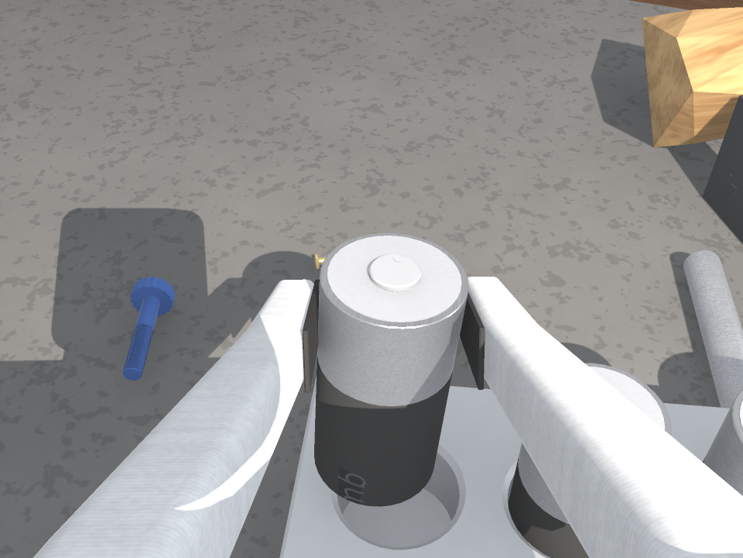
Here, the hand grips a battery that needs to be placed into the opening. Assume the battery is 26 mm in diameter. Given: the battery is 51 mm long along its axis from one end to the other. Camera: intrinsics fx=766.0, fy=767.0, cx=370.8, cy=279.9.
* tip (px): [374, 455]
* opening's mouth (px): [398, 486]
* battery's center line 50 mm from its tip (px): [394, 275]
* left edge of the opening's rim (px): [336, 484]
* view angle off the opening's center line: 33 degrees
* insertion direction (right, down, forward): [0.00, 0.74, 0.68]
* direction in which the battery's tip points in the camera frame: [-0.07, 0.77, 0.64]
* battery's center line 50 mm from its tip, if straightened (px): [376, 284]
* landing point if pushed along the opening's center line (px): [374, 477]
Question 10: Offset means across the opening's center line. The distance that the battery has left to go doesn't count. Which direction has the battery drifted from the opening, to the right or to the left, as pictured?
It has drifted to the left.
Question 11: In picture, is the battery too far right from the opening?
No
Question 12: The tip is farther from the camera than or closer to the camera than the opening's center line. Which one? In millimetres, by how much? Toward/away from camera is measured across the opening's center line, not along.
farther, 2.2 mm
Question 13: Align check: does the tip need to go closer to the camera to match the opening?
yes
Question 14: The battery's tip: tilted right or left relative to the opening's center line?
left
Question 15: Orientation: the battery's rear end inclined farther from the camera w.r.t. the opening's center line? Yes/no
yes
